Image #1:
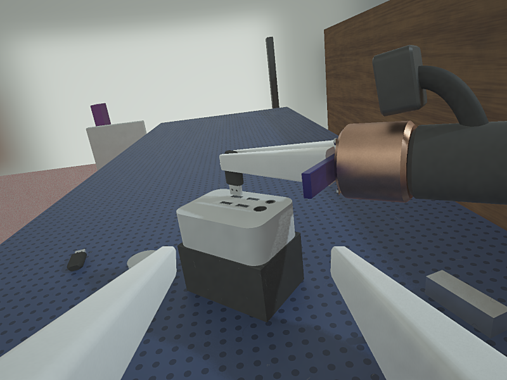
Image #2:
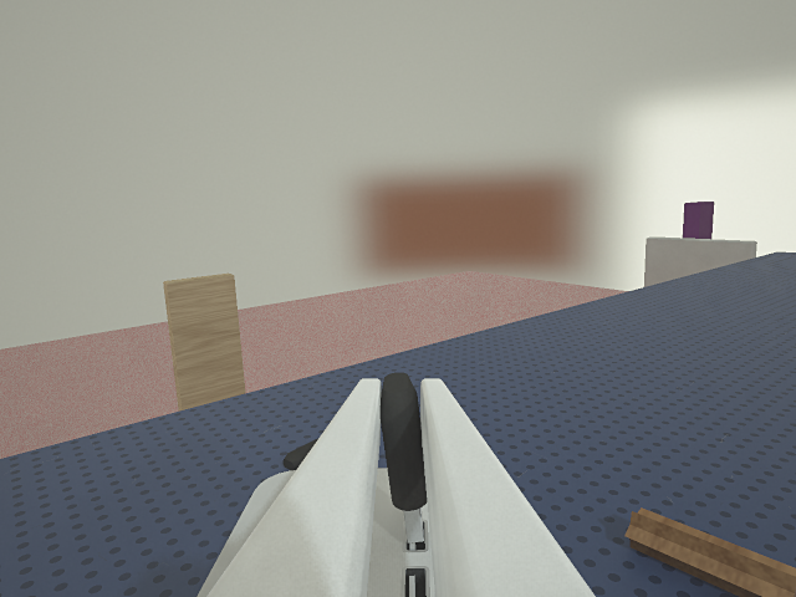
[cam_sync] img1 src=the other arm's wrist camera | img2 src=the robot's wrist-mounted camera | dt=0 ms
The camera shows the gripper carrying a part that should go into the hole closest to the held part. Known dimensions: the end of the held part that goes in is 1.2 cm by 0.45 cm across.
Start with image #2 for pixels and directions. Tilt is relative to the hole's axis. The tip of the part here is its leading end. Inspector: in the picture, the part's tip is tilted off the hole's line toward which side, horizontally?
Right
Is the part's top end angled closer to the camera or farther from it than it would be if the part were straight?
It's angled closer to the camera.
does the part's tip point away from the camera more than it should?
yes
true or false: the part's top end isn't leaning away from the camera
true
